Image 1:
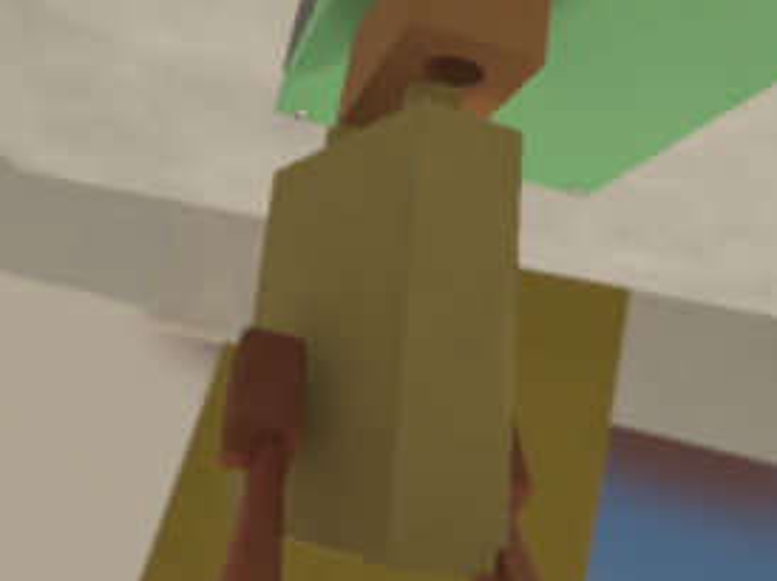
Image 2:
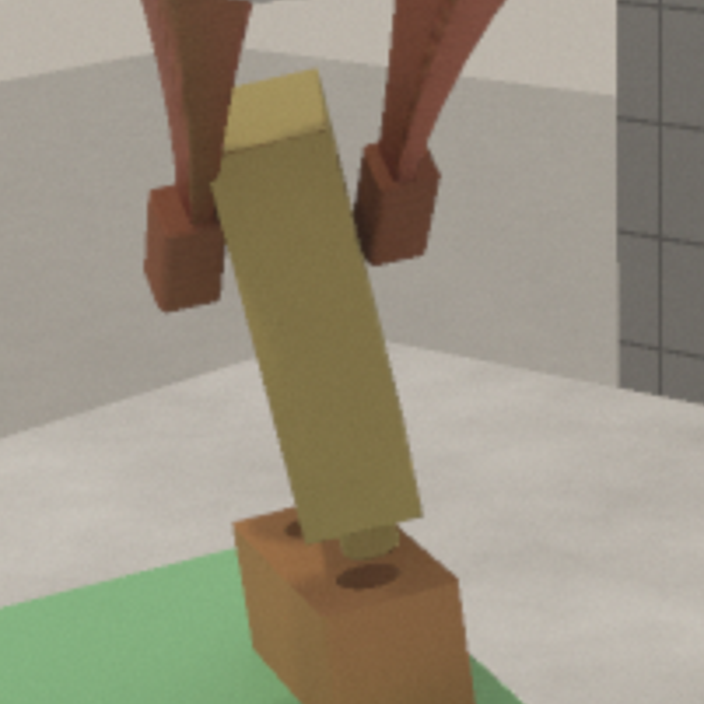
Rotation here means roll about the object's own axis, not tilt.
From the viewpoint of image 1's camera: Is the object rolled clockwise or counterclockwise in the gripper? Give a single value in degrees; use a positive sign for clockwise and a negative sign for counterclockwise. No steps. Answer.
+17
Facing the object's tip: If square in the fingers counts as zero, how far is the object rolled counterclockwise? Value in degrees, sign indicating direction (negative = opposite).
+17
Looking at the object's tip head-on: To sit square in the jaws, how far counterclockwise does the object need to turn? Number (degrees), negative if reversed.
-17
